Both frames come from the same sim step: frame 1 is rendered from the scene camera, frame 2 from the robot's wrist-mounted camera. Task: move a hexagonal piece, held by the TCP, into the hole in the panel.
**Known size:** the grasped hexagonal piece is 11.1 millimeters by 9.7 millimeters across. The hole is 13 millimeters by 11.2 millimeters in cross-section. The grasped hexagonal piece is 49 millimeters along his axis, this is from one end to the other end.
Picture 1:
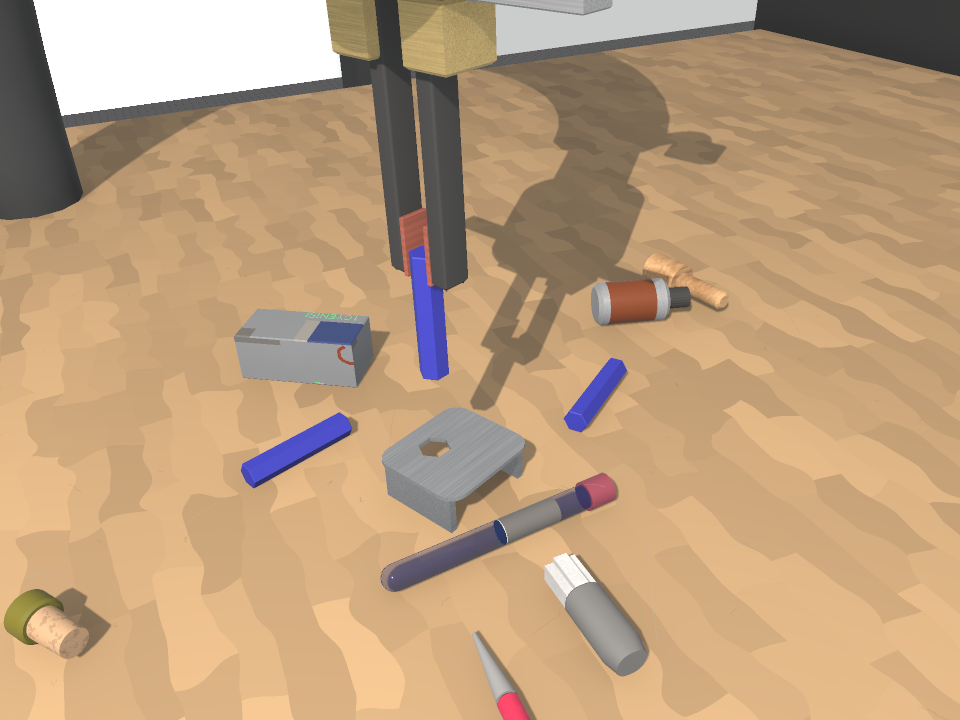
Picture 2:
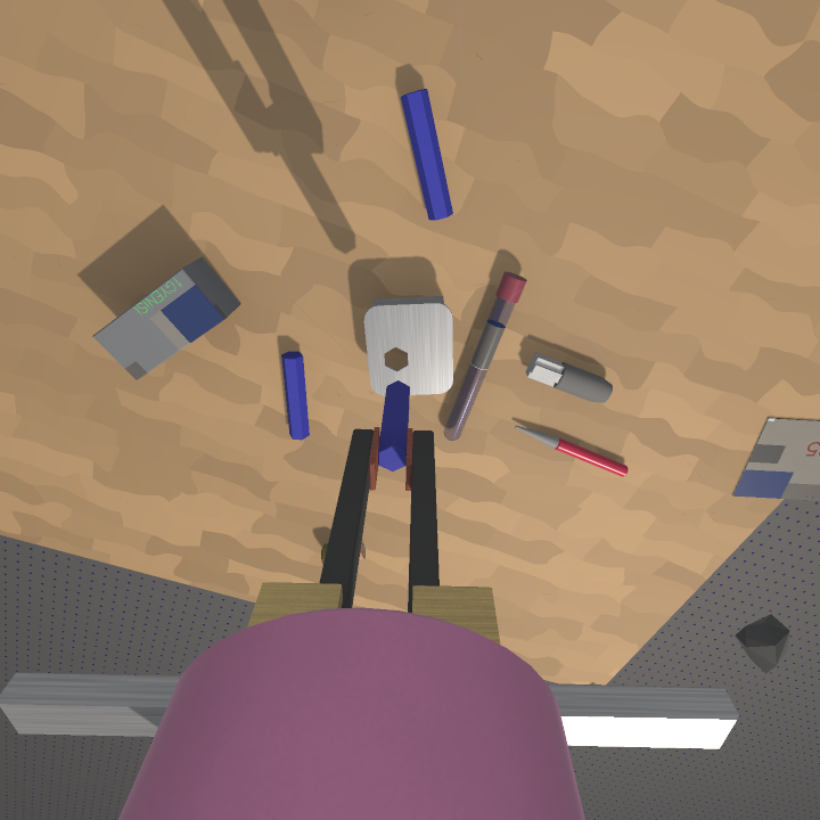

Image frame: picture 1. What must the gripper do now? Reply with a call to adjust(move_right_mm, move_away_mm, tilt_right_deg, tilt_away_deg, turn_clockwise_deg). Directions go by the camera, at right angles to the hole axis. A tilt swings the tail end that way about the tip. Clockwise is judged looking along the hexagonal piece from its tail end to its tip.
adjust(-2.0, 1.5, 1, 1, -4)
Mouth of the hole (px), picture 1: (434, 447)
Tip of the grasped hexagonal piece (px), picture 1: (434, 373)
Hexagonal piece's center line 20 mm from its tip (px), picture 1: (430, 325)
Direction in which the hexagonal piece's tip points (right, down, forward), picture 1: [0.04, 0.84, 0.55]
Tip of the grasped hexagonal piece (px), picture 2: (398, 391)
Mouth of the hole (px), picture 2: (396, 359)
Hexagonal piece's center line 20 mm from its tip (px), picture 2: (396, 416)
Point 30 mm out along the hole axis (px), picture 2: (393, 387)
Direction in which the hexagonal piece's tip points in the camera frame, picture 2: [0.01, -0.50, 0.87]
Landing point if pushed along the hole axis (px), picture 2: (401, 358)
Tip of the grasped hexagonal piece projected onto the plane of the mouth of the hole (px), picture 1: (439, 449)
